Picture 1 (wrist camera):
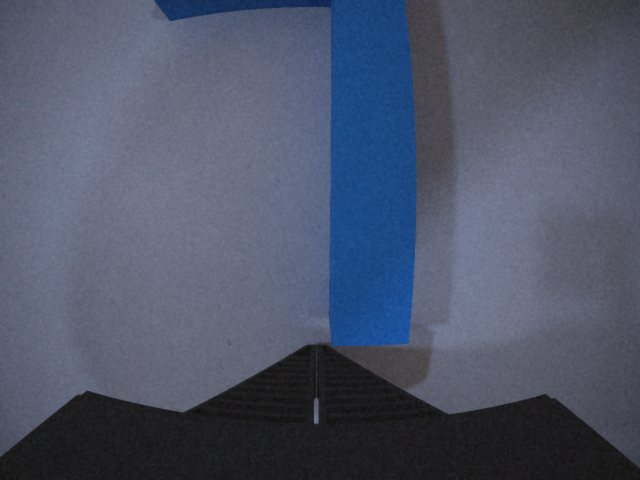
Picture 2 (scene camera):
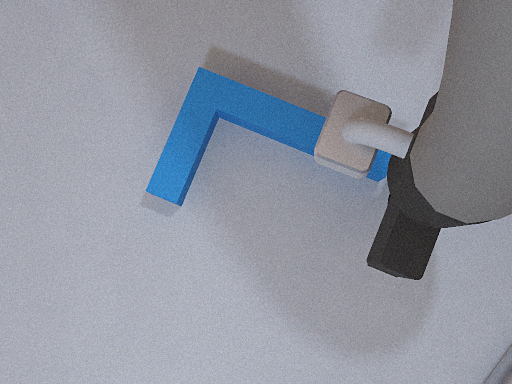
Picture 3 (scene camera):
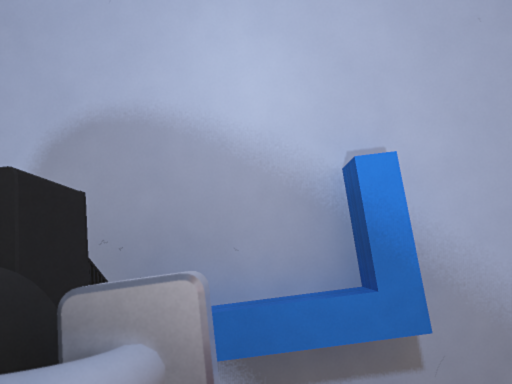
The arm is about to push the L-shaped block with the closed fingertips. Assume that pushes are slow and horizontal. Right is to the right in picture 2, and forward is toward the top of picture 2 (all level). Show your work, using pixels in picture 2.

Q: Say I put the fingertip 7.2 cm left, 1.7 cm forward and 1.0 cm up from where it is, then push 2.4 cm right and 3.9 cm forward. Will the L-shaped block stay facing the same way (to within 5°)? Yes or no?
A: Center of mass: [256, 134]
Path: [303, 170] to [334, 119]
Looking along the push, its line passes 4.5 cm right of the center of mass.
Pushing on the right turns it counterclockwise.
Answer: No
